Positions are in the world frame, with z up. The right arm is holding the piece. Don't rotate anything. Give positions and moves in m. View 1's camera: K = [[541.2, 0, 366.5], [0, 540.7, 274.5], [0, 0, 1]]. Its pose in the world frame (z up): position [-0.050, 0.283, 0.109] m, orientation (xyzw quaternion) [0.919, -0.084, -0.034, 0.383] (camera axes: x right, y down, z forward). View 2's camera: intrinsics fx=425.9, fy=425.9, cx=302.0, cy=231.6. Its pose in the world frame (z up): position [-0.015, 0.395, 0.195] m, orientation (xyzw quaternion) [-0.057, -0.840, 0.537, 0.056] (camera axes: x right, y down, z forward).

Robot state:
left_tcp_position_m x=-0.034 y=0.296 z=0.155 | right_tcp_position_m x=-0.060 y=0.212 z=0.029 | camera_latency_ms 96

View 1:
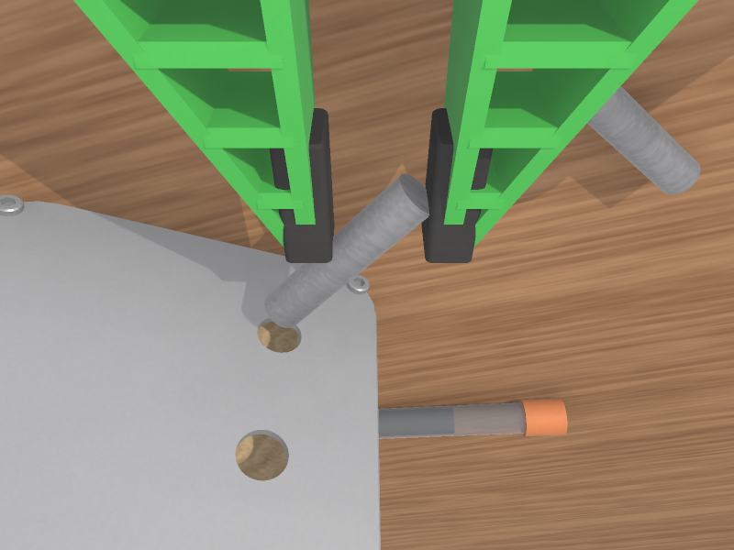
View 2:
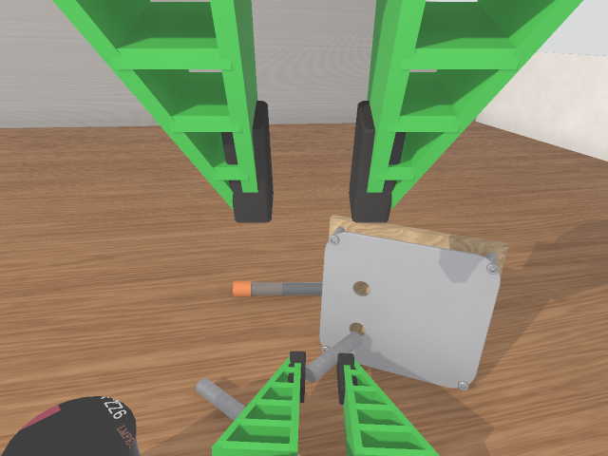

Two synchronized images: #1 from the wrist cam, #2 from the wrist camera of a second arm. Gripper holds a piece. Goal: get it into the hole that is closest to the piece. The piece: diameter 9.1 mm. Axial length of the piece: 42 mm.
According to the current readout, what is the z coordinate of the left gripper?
0.155 m

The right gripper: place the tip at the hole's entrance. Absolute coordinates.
x=-0.063 y=0.204 z=0.029
